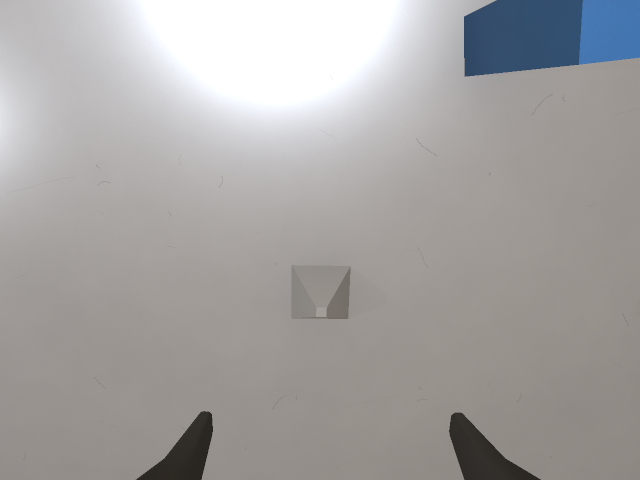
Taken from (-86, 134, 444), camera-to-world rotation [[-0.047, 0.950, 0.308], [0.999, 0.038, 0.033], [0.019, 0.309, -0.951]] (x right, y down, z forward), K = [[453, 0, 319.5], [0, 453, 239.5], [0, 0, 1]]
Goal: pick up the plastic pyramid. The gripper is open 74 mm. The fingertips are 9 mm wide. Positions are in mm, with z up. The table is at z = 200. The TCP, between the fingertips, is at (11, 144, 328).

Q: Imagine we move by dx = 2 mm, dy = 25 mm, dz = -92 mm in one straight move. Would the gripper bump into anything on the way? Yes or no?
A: No

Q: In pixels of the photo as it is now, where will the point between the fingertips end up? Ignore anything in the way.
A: (372, 302)

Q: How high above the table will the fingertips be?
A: 36 mm

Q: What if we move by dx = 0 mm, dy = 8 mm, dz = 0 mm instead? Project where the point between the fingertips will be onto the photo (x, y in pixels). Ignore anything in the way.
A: (356, 423)

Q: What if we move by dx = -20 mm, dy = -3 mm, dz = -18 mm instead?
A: (324, 335)

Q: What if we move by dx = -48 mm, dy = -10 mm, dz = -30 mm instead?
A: (306, 244)

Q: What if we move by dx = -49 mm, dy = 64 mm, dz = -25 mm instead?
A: (528, 255)

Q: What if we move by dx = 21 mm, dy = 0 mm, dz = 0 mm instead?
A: (328, 476)

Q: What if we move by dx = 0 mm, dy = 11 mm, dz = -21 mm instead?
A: (361, 382)

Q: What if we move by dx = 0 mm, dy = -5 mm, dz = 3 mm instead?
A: (315, 428)
